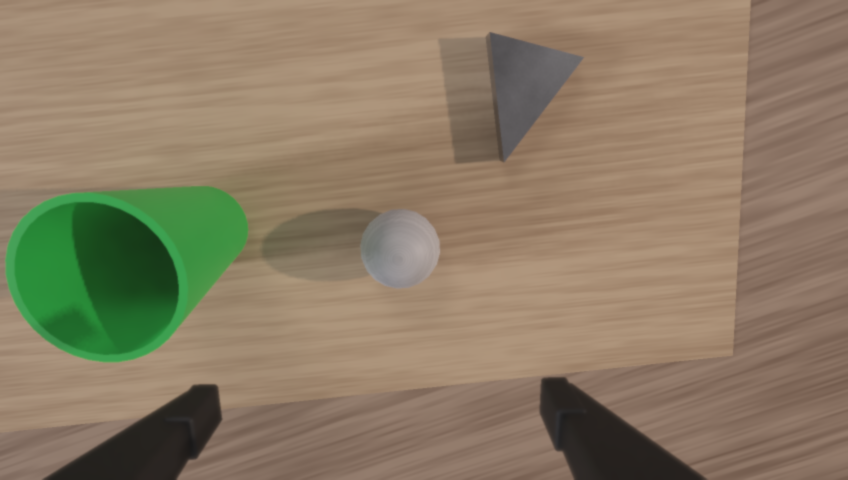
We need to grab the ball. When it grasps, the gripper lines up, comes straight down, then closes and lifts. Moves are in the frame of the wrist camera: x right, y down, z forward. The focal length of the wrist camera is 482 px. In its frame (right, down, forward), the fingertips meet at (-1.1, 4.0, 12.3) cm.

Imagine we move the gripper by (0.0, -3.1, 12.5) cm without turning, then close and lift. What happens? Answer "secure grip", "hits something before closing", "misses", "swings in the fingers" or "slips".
misses

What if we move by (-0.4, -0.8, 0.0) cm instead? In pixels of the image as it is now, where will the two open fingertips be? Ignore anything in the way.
(206, 369) and (524, 363)

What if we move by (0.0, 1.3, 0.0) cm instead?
(221, 455) and (539, 448)

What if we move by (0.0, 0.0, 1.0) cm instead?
(237, 389) and (530, 383)

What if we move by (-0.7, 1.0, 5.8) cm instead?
(267, 376) and (483, 372)
